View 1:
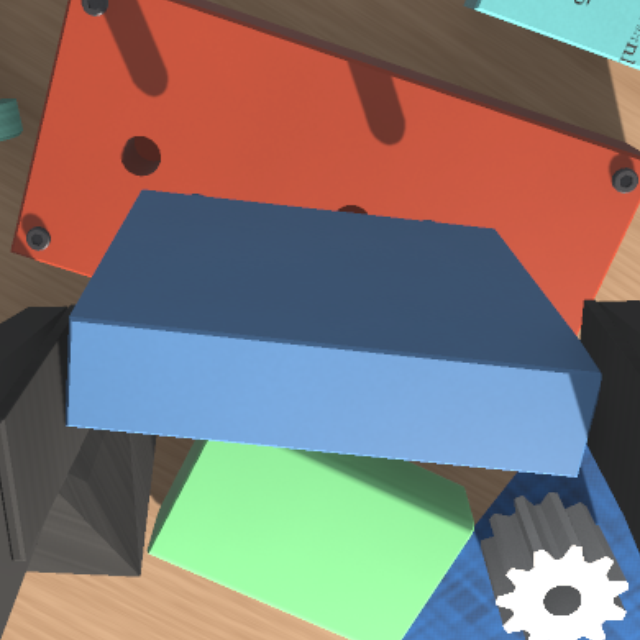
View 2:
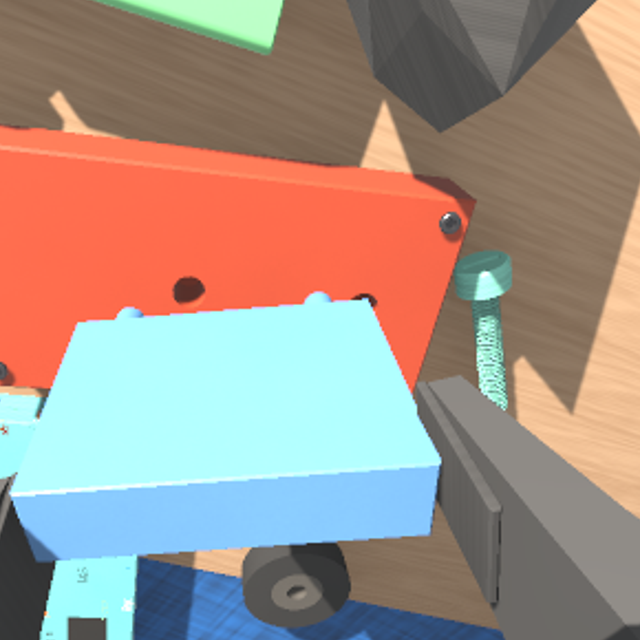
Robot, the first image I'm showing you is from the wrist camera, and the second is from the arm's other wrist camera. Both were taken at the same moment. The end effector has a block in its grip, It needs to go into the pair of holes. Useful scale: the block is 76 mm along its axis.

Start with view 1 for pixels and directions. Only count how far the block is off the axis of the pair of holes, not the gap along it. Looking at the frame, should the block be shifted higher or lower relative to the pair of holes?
Higher
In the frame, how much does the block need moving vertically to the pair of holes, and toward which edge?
4 mm, toward the top edge
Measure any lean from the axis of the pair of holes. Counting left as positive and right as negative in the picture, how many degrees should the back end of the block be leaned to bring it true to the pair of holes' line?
2°
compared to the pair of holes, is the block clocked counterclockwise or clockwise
counterclockwise
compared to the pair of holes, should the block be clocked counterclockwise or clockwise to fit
clockwise
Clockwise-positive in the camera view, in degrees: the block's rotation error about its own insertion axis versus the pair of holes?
-11°
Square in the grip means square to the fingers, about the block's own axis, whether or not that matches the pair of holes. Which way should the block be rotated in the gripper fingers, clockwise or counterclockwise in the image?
Counterclockwise
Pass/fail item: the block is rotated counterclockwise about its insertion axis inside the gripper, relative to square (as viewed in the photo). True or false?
False
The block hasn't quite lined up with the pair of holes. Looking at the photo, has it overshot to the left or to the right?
It has overshot to the right.
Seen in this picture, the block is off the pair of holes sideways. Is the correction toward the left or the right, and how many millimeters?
Toward the left, 14 mm
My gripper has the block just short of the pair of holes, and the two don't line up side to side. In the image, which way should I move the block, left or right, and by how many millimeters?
Left, 14 mm
